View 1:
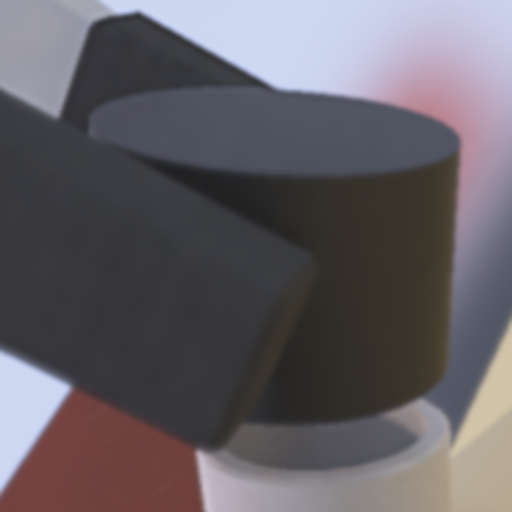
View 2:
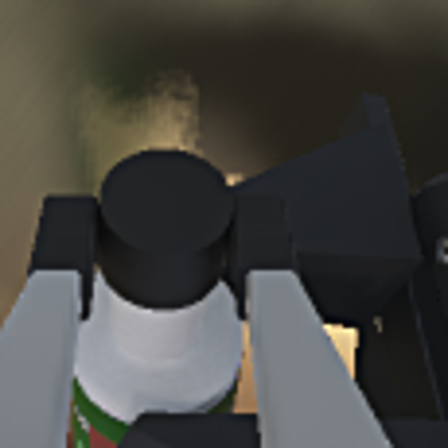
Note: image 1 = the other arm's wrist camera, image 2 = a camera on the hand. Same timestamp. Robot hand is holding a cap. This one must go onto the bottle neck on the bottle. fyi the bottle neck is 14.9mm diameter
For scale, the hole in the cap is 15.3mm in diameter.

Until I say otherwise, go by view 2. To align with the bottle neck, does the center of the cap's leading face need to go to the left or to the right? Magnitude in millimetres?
Left, 0.2 mm
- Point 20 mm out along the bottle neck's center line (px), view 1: (291, 67)
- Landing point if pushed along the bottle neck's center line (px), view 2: (160, 271)
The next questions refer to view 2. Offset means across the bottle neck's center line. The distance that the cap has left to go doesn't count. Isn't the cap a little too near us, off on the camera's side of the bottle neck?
Yes
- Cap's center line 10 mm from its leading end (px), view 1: (281, 181)
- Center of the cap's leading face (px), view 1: (283, 357)
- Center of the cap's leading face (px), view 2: (160, 256)
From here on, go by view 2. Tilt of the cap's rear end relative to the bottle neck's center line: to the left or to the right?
Right
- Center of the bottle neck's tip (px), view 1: (324, 428)
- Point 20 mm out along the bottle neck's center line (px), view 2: (162, 182)
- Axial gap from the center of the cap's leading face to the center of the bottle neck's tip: 4.4 mm
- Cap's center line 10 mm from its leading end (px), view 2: (165, 212)
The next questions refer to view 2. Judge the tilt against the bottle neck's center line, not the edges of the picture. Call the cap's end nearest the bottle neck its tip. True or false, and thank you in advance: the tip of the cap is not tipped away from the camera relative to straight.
True
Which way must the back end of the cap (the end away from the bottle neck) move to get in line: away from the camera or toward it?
Toward it
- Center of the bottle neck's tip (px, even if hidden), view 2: (159, 260)
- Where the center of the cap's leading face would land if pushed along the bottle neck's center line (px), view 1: (291, 428)
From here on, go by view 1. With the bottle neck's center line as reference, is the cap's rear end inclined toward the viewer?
Yes
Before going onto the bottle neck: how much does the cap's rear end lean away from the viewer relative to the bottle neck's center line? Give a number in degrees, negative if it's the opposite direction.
-3.5
